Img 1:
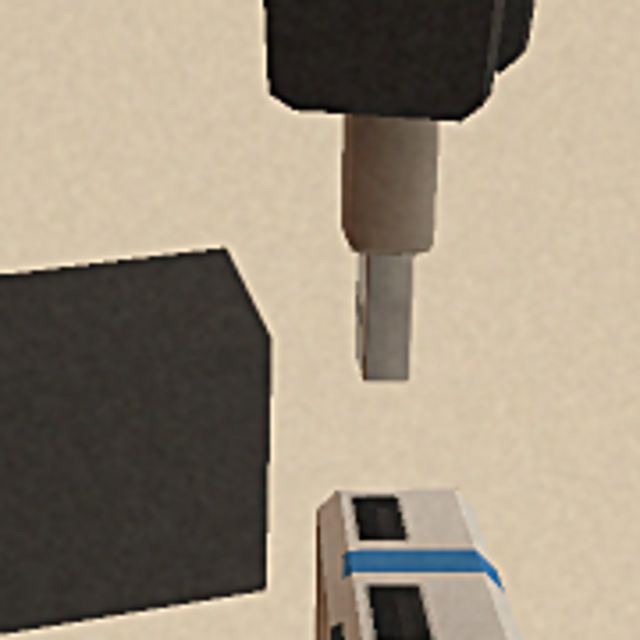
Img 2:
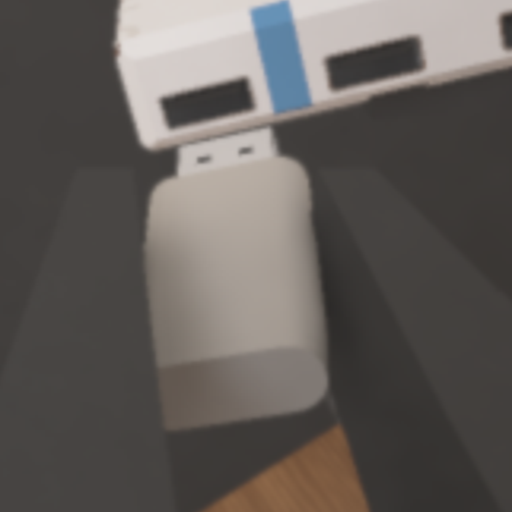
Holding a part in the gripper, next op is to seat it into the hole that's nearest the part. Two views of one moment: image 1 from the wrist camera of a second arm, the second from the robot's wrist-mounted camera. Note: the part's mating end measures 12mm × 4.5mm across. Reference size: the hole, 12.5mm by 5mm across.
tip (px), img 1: x=381, y=368
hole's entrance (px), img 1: x=378, y=518
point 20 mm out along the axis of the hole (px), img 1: x=386, y=328
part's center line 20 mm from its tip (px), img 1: x=388, y=149
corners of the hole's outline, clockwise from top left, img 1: x=351, y=497, x=396, y=496, x=407, y=540, x=359, y=541
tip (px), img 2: x=229, y=151
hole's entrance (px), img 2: x=207, y=103
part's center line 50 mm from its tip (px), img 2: x=228, y=375
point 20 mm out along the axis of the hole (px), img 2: x=212, y=162
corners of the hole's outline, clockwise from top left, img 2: x=159, y=98, x=247, y=77, x=255, y=109, x=168, y=129
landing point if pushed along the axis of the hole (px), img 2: x=223, y=103
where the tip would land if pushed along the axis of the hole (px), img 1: x=374, y=525
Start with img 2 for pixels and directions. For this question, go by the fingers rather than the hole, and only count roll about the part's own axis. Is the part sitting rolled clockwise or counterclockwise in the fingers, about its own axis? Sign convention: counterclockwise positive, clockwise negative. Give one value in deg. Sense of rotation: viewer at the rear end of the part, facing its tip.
16
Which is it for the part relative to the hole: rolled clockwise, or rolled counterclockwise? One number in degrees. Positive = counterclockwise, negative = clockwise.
0
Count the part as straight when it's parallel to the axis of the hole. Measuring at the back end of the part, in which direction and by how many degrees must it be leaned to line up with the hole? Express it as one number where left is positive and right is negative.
-3°
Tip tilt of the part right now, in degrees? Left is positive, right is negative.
-3°
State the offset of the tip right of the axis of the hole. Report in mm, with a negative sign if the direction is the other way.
2
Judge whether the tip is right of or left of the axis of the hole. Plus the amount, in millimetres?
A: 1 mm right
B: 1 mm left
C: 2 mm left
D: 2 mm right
D
